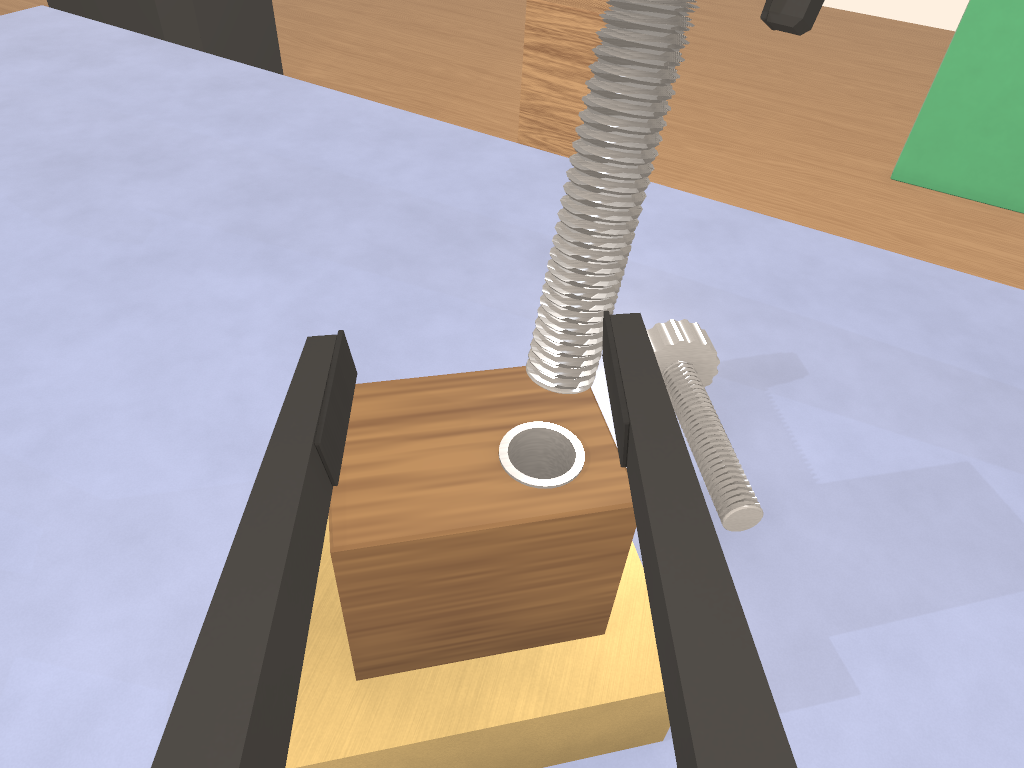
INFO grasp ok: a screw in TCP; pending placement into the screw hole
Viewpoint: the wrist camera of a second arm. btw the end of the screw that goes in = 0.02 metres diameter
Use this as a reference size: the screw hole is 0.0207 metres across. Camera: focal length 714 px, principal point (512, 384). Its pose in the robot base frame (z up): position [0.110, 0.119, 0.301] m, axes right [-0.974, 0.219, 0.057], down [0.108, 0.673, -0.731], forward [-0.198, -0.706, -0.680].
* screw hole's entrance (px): (541, 452)
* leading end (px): (559, 375)
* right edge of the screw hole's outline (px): (575, 457)
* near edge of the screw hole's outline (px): (538, 478)
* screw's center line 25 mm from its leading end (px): (579, 295)
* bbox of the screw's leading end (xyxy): [527, 357, 591, 394]
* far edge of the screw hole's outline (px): (545, 428)
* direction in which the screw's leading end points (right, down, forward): [-0.17, 0.82, 0.55]
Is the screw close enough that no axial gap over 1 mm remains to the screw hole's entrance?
no
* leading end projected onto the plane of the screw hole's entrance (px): (549, 445)
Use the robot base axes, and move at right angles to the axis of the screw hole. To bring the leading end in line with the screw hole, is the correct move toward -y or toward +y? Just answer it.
+y
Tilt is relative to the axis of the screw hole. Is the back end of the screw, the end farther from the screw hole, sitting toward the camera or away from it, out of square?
Away from it
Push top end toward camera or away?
toward
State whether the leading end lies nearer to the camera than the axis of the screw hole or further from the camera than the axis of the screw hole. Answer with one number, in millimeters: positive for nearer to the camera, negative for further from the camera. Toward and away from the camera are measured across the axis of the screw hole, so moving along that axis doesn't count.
-3.4
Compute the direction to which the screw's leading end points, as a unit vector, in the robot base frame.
[0.14, 0.12, -0.98]
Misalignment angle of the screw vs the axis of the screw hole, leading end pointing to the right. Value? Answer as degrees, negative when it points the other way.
-5
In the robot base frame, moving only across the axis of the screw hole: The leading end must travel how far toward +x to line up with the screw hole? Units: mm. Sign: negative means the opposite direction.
3.1
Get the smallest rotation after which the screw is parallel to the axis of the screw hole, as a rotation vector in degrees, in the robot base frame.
[-7, 8, 0]
